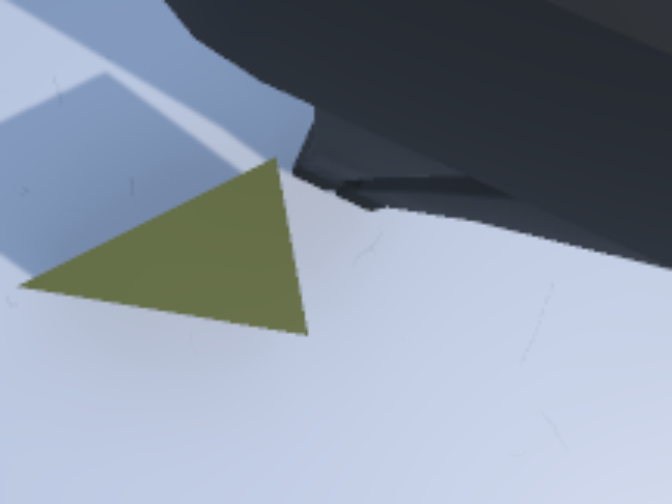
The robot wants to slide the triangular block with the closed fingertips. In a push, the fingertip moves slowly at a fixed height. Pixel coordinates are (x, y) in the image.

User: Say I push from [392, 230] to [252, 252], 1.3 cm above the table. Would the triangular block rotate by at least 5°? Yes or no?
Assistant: No
